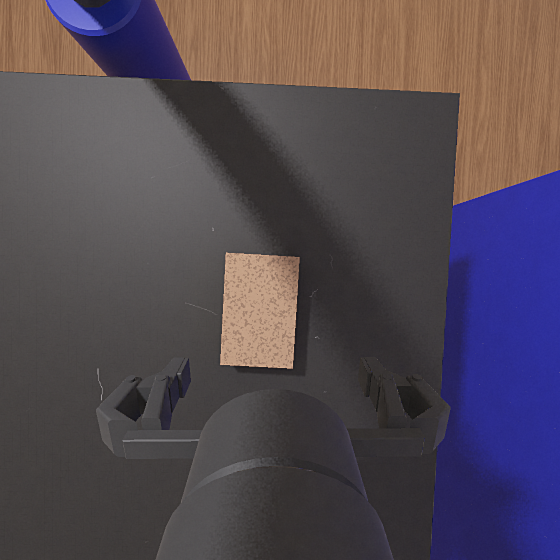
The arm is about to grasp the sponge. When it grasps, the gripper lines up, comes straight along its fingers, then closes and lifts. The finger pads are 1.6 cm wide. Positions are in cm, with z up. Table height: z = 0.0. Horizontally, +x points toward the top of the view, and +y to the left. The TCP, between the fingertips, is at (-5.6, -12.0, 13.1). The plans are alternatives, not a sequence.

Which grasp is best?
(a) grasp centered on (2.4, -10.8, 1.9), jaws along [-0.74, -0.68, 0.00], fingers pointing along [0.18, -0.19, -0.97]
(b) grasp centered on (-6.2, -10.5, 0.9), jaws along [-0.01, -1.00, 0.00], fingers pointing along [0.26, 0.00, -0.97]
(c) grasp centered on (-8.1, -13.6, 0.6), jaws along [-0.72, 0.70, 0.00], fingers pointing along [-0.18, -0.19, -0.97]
(b)
